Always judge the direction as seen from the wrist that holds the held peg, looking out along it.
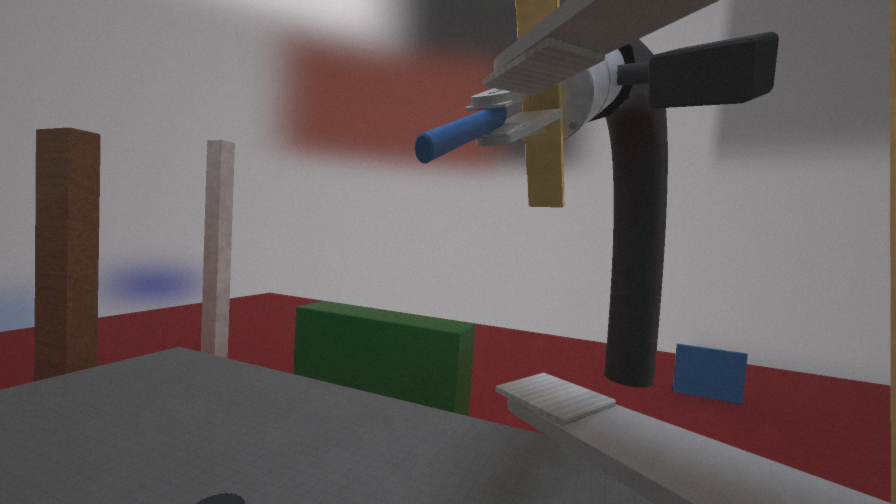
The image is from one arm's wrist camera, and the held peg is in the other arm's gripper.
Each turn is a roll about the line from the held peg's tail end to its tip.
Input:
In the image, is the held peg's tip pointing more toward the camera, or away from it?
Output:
Toward
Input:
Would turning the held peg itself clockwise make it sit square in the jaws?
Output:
Yes
